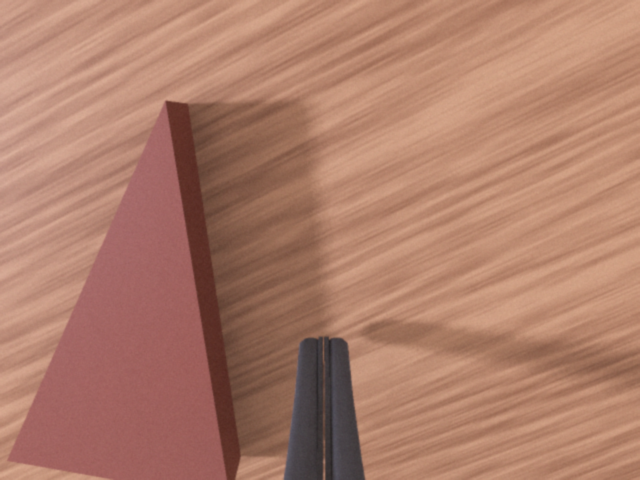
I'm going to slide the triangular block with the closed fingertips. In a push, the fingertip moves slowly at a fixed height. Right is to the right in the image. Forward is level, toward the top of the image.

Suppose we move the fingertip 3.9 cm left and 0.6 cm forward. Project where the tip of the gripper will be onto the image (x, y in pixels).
(128, 318)

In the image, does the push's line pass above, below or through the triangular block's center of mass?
Above it

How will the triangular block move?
It slides, and turns counterclockwise by about 25° (seen from above).
